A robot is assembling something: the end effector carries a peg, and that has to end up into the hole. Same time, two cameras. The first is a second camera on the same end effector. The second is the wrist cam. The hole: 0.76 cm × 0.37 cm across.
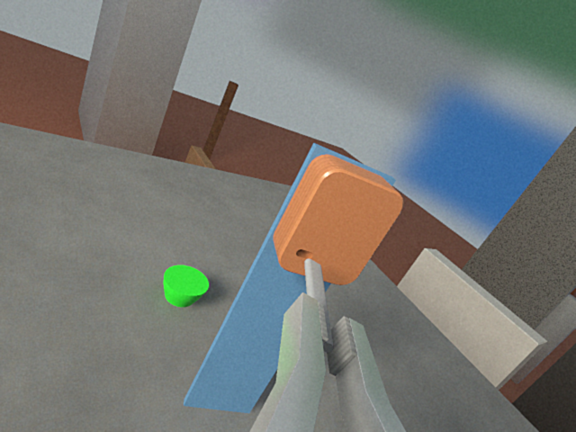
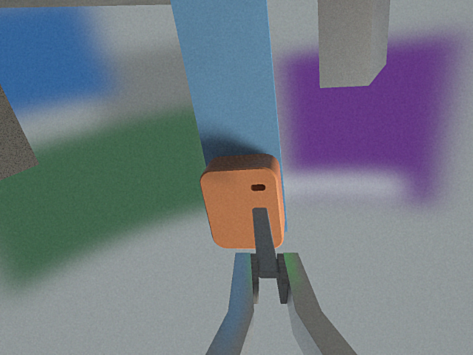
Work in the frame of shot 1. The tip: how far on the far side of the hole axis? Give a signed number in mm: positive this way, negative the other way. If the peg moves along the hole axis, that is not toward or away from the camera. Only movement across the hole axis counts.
-4
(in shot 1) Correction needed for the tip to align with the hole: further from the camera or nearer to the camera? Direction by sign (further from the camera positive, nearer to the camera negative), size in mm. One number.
4
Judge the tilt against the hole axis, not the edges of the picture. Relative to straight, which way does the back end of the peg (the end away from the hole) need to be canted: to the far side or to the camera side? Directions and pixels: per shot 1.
Far side
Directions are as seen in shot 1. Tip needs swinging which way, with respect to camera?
Toward the camera.
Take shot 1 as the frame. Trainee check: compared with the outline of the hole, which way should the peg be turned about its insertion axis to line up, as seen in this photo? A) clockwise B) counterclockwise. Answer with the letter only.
B
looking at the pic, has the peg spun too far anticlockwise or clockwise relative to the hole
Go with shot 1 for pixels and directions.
clockwise
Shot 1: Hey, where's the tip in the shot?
[312, 264]
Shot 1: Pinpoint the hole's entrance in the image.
[304, 254]
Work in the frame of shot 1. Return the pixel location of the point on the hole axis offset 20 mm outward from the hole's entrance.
[316, 285]
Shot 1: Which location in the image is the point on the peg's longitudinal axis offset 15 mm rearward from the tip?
[315, 289]
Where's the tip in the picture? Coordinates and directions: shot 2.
[259, 210]
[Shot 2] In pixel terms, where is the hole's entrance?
[258, 187]
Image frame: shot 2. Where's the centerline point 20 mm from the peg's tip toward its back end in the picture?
[263, 237]
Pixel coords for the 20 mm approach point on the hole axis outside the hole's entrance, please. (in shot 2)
[252, 210]
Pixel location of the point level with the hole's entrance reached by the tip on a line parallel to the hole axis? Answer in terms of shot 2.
[262, 195]
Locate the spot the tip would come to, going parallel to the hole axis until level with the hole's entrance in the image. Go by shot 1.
[305, 244]
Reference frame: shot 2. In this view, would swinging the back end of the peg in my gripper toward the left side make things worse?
No
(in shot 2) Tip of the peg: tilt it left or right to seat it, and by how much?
Right by 10°
